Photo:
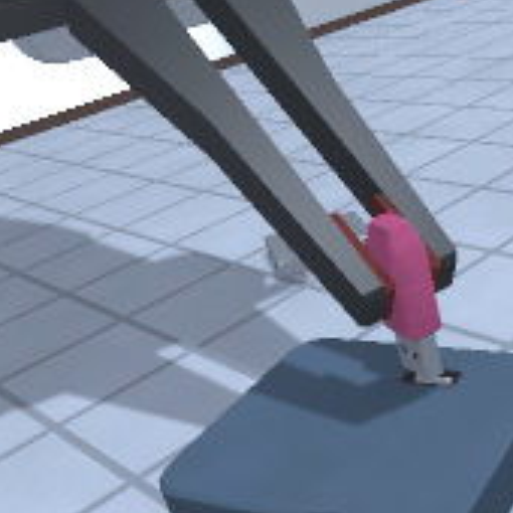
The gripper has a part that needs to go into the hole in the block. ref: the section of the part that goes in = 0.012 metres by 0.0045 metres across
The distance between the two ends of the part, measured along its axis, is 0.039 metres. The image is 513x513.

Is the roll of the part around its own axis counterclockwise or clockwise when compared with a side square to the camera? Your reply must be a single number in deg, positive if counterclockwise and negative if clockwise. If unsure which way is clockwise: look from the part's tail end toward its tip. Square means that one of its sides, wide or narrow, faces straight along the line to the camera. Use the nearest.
26
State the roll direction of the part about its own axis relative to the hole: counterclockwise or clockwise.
clockwise
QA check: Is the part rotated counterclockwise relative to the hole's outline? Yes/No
No
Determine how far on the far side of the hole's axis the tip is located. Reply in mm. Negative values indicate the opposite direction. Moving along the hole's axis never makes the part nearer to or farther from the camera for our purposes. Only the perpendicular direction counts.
1.1
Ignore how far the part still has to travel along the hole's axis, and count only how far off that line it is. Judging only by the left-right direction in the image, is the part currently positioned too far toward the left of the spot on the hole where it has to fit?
Yes
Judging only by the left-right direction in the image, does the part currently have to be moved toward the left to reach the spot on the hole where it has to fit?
No
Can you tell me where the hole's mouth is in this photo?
(431, 377)
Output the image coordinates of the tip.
(422, 369)
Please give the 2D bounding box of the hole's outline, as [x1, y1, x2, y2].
[403, 369, 458, 385]
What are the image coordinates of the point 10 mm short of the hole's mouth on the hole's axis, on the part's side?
(422, 341)
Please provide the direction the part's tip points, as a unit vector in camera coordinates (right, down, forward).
[0.17, 0.89, 0.42]
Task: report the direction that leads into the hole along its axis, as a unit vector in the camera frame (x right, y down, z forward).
[0.17, 0.89, 0.42]
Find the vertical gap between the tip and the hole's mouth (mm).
2.0 mm
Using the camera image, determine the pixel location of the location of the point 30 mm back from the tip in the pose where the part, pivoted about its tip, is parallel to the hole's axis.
(396, 256)
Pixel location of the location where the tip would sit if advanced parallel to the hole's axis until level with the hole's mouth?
(424, 376)
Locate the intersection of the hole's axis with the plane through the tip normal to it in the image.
(429, 370)
